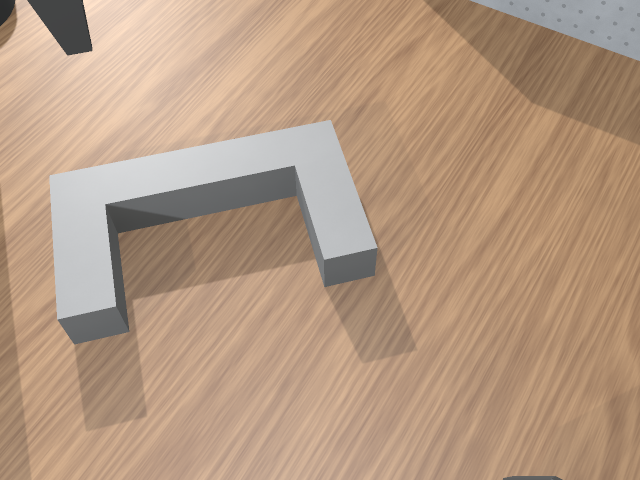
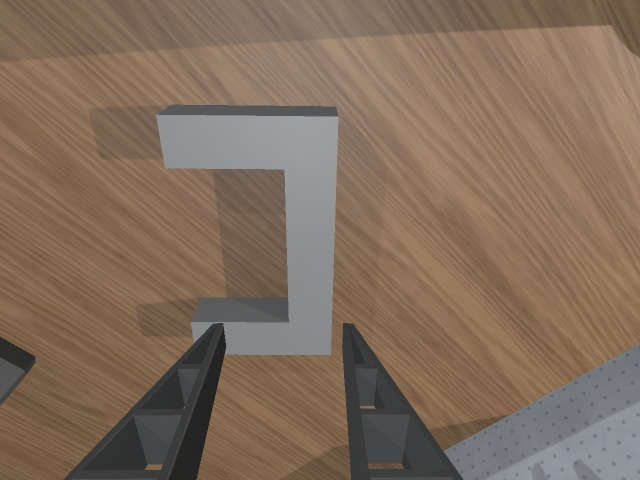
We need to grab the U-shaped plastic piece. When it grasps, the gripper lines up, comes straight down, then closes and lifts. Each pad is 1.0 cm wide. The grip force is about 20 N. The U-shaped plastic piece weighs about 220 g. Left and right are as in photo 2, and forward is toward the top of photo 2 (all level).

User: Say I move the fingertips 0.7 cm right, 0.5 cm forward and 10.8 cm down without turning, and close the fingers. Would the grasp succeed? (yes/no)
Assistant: no

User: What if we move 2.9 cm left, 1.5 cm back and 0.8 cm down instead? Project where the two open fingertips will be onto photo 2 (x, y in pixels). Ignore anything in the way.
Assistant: (155, 353) and (262, 353)

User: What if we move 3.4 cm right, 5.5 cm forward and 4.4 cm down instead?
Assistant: (325, 135) and (432, 136)

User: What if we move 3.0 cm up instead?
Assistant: (202, 409) and (347, 408)
